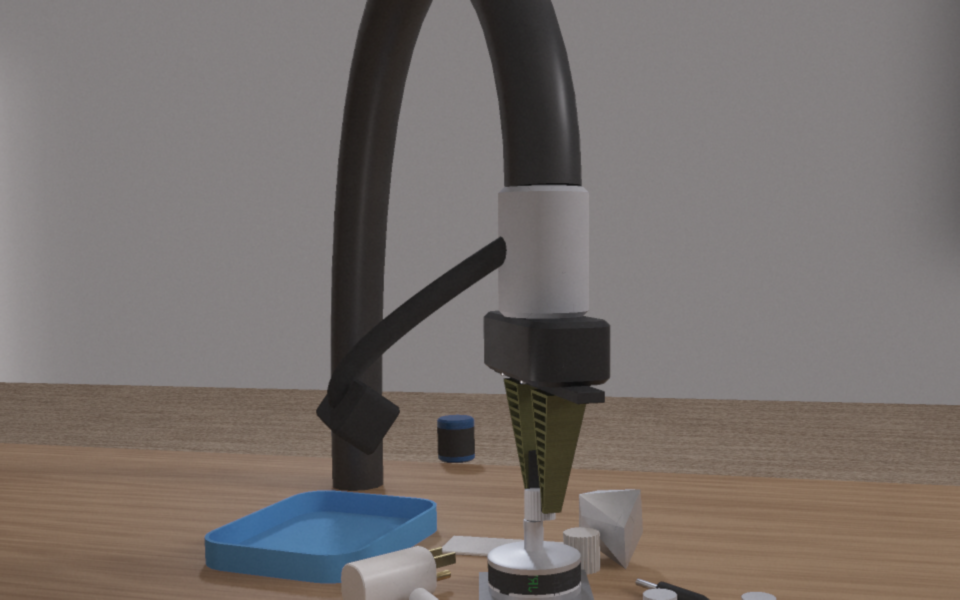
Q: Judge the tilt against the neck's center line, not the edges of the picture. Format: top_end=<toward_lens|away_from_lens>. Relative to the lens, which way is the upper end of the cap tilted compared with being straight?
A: top_end=away_from_lens
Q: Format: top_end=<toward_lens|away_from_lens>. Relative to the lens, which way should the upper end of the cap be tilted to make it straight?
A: top_end=toward_lens
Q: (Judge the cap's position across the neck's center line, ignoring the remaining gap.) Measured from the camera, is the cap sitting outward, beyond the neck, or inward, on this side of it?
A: Inward
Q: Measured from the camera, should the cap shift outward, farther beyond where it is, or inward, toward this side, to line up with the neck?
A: Outward
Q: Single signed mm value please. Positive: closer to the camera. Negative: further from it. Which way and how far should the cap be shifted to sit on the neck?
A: -6.7
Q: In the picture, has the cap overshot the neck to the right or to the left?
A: It has overshot to the right.
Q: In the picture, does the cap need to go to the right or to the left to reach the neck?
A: It needs to go to the left.
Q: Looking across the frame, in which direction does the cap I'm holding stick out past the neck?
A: To the right.
